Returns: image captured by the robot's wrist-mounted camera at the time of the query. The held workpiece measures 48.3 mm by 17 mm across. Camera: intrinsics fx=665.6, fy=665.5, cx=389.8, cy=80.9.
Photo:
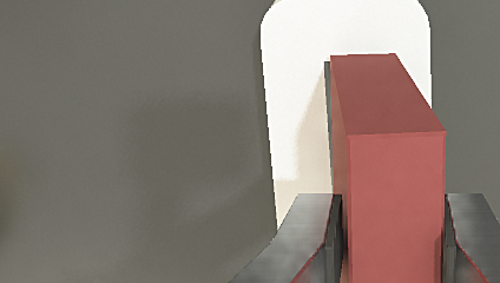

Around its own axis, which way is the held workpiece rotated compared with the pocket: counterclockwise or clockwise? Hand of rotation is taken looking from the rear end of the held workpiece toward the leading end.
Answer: clockwise

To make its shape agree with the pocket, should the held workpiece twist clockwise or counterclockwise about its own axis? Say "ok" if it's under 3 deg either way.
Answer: ok

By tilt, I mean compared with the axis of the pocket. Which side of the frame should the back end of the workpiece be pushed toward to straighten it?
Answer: Left

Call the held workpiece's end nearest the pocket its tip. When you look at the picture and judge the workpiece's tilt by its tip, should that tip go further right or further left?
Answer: The tip should go further right.

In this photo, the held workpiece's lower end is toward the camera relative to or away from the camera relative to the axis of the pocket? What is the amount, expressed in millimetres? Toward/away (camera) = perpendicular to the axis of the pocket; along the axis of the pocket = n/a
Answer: 3 mm toward

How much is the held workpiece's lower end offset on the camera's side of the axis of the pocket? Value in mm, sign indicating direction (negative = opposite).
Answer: 3

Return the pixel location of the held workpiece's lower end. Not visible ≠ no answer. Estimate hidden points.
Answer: (363, 141)

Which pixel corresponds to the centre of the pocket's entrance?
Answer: (364, 148)

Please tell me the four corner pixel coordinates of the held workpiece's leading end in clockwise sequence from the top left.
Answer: (332, 56), (392, 55), (392, 219), (336, 222)

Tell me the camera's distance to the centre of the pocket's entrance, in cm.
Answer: 18.4 cm

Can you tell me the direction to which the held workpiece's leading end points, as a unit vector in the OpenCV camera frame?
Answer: [-0.13, -0.25, 0.96]

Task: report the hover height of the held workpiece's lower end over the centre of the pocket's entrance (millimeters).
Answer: 3

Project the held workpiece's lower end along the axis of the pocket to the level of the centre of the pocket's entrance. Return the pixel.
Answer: (363, 137)

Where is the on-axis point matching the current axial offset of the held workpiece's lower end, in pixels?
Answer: (364, 152)

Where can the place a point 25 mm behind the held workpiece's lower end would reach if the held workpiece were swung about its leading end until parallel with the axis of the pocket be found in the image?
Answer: (366, 178)
